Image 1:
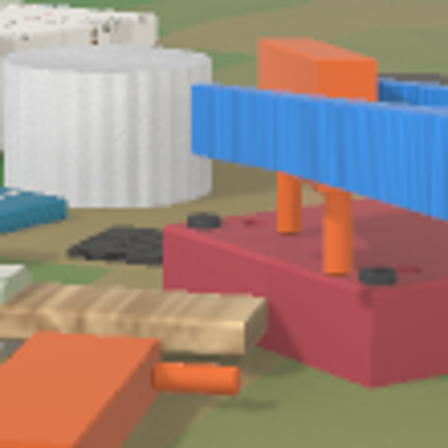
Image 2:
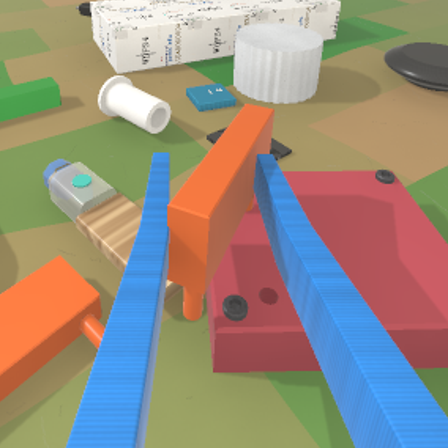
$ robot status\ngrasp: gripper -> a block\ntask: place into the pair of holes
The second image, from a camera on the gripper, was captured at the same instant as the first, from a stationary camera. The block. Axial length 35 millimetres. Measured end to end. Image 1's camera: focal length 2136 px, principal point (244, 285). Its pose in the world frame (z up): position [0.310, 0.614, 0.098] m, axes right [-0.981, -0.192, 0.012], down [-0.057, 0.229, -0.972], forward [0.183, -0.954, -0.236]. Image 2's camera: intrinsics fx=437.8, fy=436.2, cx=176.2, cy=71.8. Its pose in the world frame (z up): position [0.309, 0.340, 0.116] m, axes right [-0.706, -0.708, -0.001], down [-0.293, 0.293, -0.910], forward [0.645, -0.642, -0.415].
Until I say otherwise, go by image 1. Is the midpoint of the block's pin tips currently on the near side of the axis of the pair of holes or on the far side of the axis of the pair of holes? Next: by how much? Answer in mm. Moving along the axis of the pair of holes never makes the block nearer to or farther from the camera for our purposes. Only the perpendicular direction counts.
near side, 13.7 mm
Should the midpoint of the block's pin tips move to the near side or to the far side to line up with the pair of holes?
far side
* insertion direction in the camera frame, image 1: [-0.01, 0.97, 0.24]
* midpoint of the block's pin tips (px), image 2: (222, 253)
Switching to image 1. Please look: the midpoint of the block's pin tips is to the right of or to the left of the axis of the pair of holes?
left
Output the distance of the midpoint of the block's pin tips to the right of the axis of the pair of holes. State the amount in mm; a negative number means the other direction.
-2.7
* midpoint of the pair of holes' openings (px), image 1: (327, 245)
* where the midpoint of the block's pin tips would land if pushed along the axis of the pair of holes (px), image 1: (311, 262)
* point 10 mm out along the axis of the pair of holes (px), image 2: (255, 206)
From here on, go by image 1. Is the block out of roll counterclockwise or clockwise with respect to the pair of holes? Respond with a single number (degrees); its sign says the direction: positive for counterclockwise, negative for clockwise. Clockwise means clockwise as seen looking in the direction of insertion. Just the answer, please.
-26
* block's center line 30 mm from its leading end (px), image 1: (313, 75)
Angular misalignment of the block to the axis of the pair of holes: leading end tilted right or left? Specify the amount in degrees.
right, 1°
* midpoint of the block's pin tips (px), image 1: (311, 253)
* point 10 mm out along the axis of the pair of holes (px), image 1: (328, 189)
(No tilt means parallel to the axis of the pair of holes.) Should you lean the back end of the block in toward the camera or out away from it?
toward
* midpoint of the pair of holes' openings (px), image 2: (253, 232)
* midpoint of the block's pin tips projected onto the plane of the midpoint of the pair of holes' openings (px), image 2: (222, 257)
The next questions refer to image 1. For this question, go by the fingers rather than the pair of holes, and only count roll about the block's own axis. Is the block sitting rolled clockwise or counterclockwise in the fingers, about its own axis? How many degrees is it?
clockwise, 26°
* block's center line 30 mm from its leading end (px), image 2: (230, 162)
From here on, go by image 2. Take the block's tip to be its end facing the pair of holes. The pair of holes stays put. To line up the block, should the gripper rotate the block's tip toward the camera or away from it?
Rotate the tip 4° away from the camera.
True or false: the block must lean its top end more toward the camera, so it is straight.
True
